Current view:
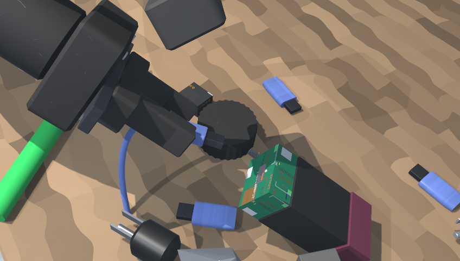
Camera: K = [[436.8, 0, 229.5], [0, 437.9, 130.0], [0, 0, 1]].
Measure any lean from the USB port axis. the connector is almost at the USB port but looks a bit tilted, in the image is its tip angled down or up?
its tip is angled up.

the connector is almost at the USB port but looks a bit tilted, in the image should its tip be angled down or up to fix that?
its tip should be angled down.

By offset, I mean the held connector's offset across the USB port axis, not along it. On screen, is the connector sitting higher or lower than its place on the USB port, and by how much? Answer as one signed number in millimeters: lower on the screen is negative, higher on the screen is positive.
+3 mm

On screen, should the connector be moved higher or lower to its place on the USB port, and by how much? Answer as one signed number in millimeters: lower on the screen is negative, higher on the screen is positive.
-3 mm

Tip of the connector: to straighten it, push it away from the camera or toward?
Away

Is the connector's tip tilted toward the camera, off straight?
Yes.
